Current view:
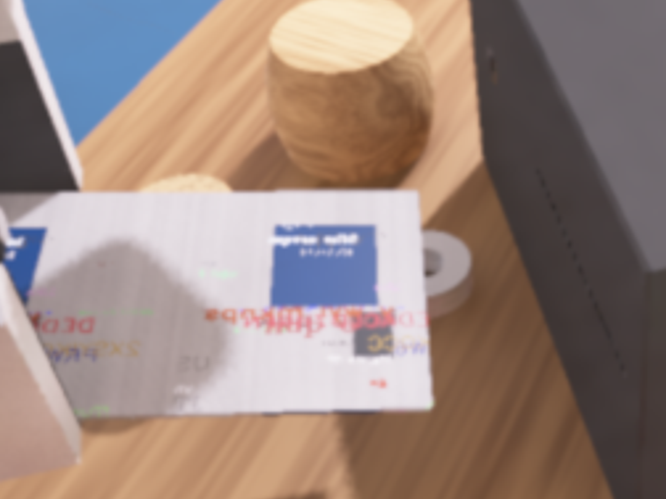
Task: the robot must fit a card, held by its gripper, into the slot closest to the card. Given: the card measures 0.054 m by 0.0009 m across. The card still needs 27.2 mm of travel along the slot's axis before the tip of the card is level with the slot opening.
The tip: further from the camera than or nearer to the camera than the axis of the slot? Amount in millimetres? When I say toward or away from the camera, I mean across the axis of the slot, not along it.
Unclear from this view: somewhere between 7.0 mm nearer and 3.0 mm further. A closer look or another angle would help.
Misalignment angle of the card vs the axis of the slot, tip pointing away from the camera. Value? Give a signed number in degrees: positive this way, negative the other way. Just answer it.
-1.5
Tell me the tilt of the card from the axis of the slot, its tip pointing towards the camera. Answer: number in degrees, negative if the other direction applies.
+1.5
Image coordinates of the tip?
(424, 291)
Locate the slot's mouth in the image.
(578, 265)
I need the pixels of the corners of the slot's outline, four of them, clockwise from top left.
(539, 171), (624, 369), (624, 375), (539, 177)
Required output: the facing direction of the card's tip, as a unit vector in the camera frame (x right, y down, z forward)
[0.99, -0.02, 0.12]
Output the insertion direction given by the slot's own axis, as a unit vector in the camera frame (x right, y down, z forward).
[0.97, -0.21, 0.14]
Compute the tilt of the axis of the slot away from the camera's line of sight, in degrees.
78.5
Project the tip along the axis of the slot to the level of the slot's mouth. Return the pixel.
(576, 259)
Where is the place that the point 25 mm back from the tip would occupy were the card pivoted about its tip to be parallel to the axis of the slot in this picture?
(280, 321)
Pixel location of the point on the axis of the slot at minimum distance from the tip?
(426, 297)
